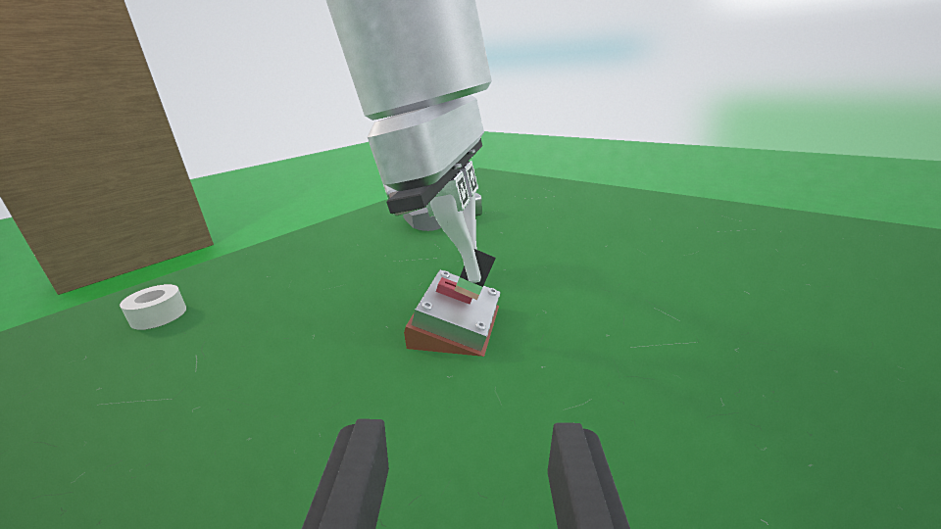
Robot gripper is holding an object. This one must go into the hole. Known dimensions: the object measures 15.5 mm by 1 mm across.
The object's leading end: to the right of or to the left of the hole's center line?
Right

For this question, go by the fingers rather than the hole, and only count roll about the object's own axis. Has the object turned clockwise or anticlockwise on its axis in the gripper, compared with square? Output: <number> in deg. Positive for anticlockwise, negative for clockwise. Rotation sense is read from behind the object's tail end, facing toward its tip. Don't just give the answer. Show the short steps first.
Across its tip, its midline runs from [454, 290] to [477, 299]
Square in the fingers, that would run from [454, 290] to [477, 299]
So it's rolled about 0°
Final answer: 0

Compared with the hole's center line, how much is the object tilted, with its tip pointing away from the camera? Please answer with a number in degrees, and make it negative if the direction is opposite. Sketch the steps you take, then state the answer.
Tip at [465, 294]
30 mm back along its center line: [483, 254]
If it were straight, that would be at [479, 254]
The difference has a component of 1.1 px further from the camera
At about 0.79 px/mm, that's 1.1 / 0.79 = 1.4 mm
Its tail end leans asin(1.4 / 30) = 3° that way, so its tip points nearer to the camera
Final answer: -3

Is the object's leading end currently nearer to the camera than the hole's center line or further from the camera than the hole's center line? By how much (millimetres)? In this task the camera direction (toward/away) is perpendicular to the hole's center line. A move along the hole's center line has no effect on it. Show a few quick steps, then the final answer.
Tip at [465, 294], hole at [457, 286]
Gap along the axis ≈ 2.1 mm
Pushed straight in, it lands at [464, 297]
Its miss has a component of 8.3 px nearer to the camera
Scale that way ≈ 0.88 px/mm
Offset = 8.3 / 0.88 = 9.4 mm
Final answer: Nearer, 9.4 mm

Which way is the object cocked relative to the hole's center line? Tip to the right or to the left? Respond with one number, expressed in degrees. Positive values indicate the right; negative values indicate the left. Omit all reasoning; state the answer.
-4

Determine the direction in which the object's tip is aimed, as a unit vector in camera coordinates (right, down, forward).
[-0.34, 0.83, 0.45]

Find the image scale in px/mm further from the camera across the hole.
0.8

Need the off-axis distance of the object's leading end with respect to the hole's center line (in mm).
11.7 mm
